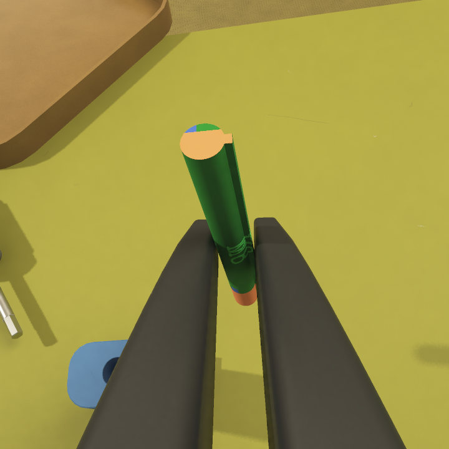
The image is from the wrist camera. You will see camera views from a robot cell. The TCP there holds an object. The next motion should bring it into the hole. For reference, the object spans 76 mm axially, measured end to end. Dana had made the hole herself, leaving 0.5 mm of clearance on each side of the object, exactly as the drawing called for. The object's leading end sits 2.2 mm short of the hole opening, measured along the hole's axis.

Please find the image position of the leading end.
(246, 294)

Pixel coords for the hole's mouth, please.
(116, 371)

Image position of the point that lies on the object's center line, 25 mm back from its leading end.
(237, 262)

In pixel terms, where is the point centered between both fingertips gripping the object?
(235, 241)

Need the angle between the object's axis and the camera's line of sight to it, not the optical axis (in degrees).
20

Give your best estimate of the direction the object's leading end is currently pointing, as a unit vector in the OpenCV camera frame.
[0.14, 0.48, 0.87]

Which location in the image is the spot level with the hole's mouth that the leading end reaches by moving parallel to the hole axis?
(246, 296)

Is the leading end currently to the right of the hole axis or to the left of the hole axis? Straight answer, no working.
Right

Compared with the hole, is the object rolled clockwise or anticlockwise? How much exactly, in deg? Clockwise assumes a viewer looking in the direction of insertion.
2 deg clockwise

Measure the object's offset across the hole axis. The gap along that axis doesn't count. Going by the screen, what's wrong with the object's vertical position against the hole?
It's high

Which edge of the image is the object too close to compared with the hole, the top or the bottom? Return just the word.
top

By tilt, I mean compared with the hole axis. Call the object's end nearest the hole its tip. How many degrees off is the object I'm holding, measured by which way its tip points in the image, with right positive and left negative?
3°

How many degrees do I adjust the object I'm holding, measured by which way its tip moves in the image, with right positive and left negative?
-3°

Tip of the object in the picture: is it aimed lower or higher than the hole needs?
lower

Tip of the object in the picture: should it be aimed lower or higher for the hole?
higher
